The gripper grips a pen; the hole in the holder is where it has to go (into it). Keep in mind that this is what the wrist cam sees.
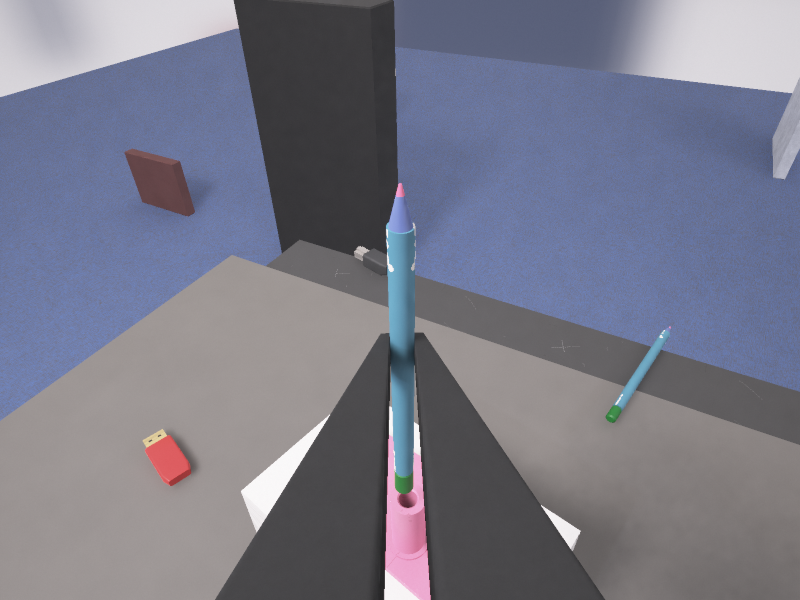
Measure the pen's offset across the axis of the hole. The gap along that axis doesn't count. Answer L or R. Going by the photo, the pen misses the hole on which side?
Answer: L

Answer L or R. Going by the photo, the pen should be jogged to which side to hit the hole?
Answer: R

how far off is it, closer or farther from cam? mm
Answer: closer, 3.2 mm

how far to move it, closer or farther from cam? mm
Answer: farther, 3.2 mm
